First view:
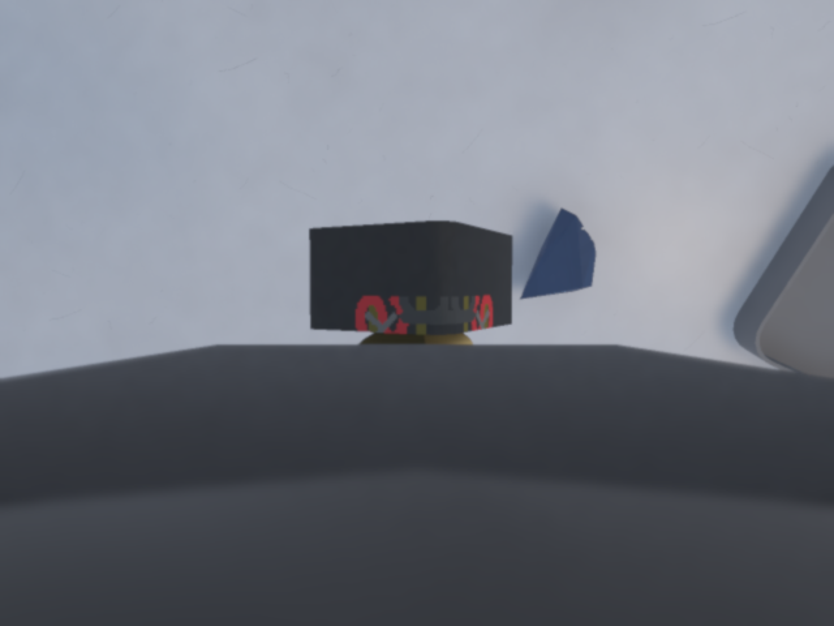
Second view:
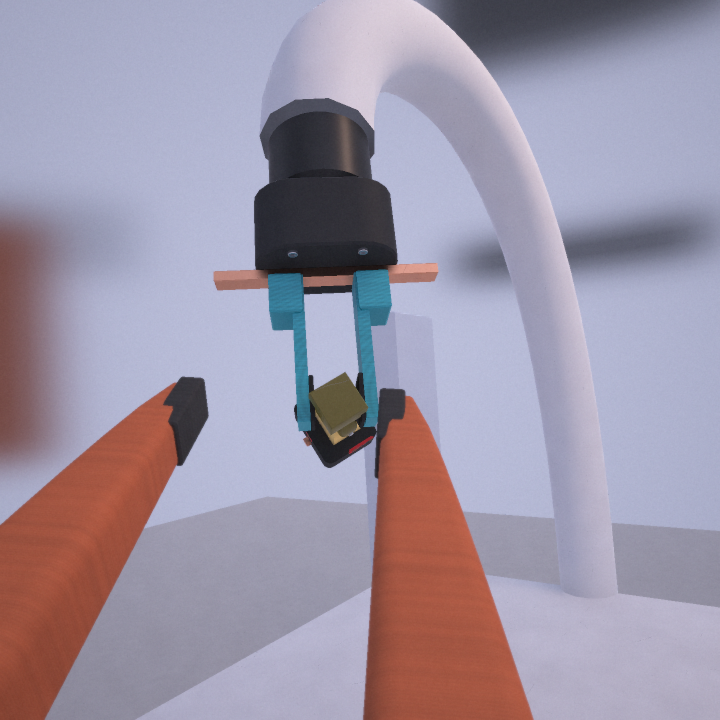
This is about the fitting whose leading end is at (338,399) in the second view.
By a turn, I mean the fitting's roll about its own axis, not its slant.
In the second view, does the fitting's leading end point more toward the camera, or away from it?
toward
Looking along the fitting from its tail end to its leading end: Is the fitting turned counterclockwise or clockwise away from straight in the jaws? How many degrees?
clockwise, 28.2°
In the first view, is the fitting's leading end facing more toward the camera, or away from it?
away
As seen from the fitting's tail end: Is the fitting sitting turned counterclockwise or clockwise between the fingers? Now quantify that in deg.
clockwise, 28.2°
